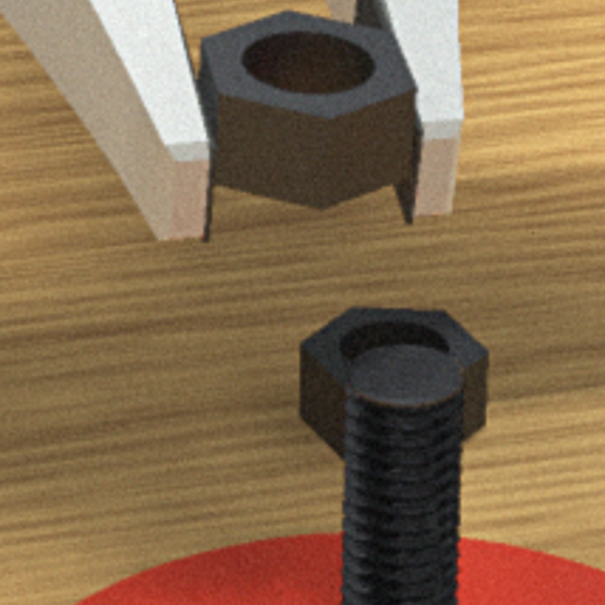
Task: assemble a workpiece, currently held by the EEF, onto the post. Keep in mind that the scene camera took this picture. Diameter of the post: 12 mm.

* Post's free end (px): (405, 371)
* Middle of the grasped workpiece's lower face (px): (301, 155)
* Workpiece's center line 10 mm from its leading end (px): (308, 64)
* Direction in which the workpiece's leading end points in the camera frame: [-0.07, 0.85, 0.52]
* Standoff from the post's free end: 17.3 mm
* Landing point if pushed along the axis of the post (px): (299, 312)
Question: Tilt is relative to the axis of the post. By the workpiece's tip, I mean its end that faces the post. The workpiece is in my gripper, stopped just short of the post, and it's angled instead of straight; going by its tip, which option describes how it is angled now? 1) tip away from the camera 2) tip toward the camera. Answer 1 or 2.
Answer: 1
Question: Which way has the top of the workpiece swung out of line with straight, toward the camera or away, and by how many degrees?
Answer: Toward the camera, 3°
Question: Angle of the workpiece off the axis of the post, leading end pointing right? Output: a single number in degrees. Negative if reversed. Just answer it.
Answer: -3
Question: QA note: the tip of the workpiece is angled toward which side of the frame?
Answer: Left
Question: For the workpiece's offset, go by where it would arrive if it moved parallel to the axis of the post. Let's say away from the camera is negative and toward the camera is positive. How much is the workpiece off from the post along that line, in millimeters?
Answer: -11.8 mm
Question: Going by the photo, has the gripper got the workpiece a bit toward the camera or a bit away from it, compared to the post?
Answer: A bit away from the camera, 11.8 mm.
